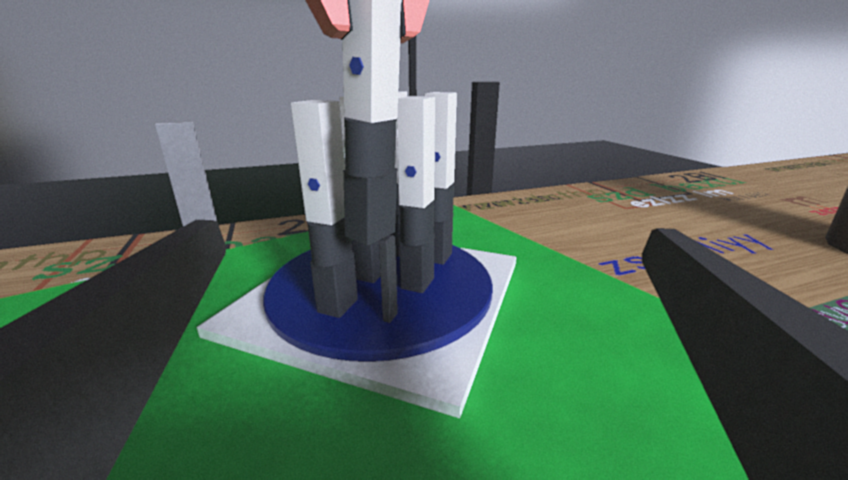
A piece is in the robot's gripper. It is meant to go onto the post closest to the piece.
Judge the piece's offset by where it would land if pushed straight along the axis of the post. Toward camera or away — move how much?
2.3 mm away from the camera.

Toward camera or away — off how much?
2.3 mm toward the camera.

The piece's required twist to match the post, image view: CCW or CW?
CCW

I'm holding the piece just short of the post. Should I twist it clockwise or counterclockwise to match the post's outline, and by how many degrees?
Counterclockwise, 13.3 degrees.

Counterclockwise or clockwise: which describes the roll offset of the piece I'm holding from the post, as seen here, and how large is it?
Clockwise, 13.3°.

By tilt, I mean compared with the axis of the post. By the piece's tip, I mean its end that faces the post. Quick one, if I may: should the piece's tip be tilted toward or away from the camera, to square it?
Toward

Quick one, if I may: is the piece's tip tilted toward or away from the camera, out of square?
Away

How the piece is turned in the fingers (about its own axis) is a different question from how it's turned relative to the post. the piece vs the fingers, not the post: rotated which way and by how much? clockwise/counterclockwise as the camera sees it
counterclockwise, 24.4°

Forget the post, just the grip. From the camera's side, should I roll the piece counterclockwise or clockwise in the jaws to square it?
clockwise

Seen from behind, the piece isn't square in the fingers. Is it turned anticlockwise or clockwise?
anticlockwise

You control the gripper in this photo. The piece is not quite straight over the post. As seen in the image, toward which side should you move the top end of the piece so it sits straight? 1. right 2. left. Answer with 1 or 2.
2

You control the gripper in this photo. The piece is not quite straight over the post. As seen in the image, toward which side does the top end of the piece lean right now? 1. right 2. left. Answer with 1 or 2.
1

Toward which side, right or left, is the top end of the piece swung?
right

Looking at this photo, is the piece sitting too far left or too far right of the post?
It's sitting too far left.

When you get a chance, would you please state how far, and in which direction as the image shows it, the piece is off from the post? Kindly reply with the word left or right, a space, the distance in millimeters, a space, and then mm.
left 6.1 mm

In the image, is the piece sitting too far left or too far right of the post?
Left
